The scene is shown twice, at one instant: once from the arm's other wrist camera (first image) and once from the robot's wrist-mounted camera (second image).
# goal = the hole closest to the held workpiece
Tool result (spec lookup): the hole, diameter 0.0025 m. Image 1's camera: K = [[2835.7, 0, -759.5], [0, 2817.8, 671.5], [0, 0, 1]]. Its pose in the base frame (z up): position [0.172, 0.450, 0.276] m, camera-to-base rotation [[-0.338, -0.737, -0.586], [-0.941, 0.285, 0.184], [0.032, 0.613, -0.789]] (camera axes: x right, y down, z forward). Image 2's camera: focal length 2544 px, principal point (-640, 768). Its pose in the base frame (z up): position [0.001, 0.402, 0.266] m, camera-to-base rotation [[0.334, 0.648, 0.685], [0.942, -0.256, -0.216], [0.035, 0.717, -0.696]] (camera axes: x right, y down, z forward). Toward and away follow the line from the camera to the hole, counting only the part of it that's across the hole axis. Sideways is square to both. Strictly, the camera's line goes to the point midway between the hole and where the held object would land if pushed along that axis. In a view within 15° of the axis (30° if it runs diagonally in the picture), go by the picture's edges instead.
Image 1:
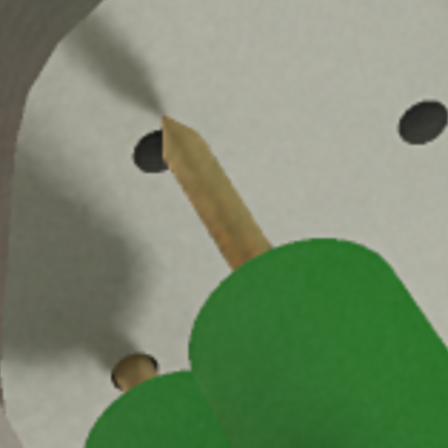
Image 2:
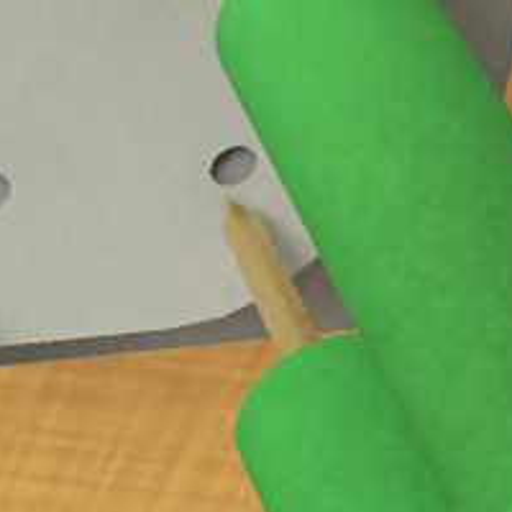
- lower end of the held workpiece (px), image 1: (164, 118)
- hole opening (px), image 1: (157, 151)
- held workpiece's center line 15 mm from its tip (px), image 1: (260, 273)
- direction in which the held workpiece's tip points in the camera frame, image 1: [-0.05, -0.64, 0.77]
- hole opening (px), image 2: (233, 166)
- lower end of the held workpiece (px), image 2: (227, 198)
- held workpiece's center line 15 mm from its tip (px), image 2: (305, 356)
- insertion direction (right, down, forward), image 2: [-0.04, -0.72, 0.70]
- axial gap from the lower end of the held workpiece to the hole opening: 0.2 mm
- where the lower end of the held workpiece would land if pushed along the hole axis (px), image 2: (226, 197)
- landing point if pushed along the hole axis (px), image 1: (163, 116)
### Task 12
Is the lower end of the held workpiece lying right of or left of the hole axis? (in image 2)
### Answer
left
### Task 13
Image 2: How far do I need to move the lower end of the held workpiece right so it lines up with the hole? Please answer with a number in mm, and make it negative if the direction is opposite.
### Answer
1.0
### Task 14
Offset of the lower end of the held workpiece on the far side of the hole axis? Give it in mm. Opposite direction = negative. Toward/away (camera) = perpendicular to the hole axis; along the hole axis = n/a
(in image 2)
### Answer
1.7
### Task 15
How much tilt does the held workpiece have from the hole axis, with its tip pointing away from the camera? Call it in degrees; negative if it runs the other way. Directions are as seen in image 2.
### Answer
2
